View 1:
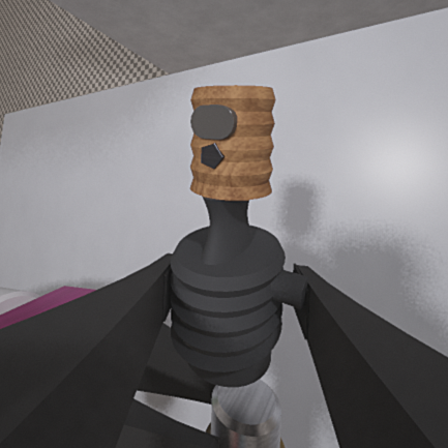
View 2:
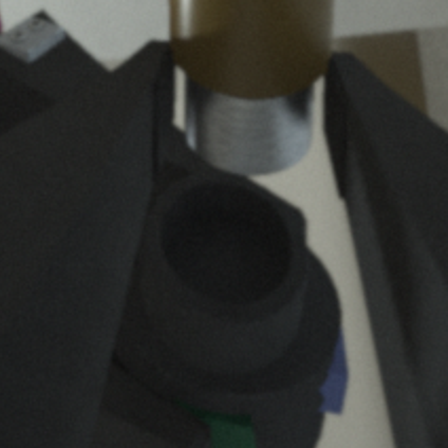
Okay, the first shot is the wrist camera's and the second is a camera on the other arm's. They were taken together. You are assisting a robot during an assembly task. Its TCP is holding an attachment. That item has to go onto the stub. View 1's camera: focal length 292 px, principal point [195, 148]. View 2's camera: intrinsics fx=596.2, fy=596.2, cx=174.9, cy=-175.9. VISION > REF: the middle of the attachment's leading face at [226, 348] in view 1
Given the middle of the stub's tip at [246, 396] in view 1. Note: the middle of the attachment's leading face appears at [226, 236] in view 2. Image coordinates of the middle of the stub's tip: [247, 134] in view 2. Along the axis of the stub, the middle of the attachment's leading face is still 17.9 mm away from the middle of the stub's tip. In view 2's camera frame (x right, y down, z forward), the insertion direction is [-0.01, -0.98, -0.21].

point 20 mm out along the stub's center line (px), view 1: [247, 343]
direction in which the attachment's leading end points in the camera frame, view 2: [0.07, -0.97, -0.24]
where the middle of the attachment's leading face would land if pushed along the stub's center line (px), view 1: [225, 394]
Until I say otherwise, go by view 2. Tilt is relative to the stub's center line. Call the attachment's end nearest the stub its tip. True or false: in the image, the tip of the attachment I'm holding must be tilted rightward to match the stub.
False
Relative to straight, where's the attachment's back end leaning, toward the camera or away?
It's leaning away from the camera.
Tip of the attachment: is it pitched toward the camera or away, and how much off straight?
Toward, 2°
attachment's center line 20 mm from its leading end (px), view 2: [217, 315]
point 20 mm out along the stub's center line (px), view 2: [245, 218]
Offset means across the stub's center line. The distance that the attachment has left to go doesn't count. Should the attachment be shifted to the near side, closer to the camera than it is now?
No
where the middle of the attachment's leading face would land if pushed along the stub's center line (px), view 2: [227, 157]
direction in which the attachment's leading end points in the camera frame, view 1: [-0.01, 0.99, 0.12]
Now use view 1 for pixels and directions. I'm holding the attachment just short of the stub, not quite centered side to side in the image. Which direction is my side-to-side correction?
Rightward.
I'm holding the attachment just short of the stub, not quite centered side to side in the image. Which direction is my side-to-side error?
Leftward.
